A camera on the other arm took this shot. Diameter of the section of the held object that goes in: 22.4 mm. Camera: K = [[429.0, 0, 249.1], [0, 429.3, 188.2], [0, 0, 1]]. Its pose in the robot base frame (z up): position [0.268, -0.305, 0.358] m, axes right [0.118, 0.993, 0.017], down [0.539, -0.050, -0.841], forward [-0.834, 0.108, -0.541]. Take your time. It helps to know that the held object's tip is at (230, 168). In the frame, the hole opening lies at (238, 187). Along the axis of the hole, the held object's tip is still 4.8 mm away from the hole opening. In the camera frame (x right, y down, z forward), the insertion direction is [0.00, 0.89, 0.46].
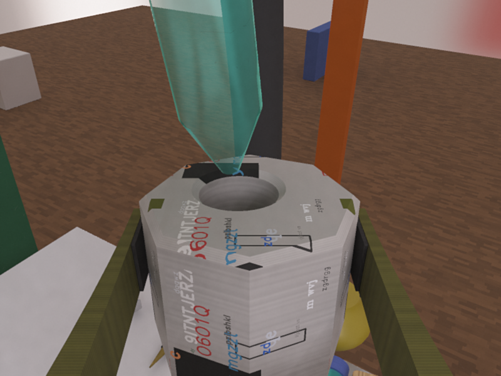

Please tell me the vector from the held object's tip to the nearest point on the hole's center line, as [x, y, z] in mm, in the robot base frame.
[3.1, 2.1, 0.3]
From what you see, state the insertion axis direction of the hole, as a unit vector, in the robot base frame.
[0.10, 0.01, -1.00]
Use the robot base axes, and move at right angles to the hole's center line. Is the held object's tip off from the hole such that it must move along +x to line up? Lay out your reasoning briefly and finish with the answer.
Move right ≈ 2.4 mm, along [0.08, 1.00, 0.01]
Move to the far side ≈ -2.9 mm, along [-0.99, 0.08, -0.10]
x: 2.4 × 0.08 + -2.9 × -0.99 = 3.1 mm
Answer: Yes
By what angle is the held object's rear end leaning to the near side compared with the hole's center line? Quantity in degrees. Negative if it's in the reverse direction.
14
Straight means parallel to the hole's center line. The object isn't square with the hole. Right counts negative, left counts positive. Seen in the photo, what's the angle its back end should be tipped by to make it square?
-7°
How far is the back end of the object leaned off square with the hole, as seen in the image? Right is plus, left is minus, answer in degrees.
-7°
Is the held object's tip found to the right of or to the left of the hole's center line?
Left
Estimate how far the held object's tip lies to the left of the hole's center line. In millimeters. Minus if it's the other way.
2.4
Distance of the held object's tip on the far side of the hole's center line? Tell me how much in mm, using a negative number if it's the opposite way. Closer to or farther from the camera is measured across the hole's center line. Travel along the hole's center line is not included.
2.9
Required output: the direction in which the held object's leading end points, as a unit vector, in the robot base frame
[-0.13, 0.14, -0.98]
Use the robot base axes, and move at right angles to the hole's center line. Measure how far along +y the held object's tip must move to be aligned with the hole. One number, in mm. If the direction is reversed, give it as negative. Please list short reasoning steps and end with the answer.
Move right ≈ 2.4 mm, along [0.08, 1.00, 0.01]
Move to the far side ≈ -2.9 mm, along [-0.99, 0.08, -0.10]
y: 2.4 × 1.0 + -2.9 × 0.08 = 2.2 mm
Answer: 2.2
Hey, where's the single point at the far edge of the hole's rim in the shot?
(238, 170)
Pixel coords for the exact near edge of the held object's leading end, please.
(230, 174)
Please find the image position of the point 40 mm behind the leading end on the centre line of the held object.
(207, 34)
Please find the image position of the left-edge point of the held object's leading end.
(220, 169)
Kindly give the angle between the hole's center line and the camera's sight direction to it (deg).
63 degrees
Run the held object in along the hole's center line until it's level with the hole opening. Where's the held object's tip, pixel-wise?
(230, 183)
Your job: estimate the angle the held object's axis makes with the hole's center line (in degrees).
15 degrees
